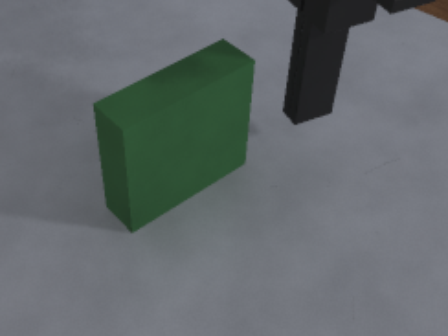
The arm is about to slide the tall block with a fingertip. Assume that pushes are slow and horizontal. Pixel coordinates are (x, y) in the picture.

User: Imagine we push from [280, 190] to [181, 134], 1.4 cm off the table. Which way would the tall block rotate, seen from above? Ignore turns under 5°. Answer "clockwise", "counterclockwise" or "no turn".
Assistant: counterclockwise
